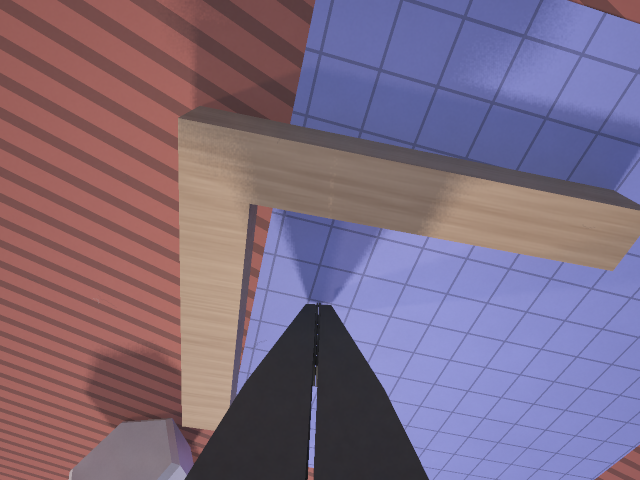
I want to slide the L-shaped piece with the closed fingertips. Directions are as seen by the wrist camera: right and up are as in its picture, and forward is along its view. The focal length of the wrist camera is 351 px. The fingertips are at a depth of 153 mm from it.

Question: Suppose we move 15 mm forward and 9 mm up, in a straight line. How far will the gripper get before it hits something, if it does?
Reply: About 6 mm

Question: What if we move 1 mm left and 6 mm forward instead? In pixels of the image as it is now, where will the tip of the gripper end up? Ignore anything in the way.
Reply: [317, 310]

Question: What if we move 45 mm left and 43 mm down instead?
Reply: [215, 411]
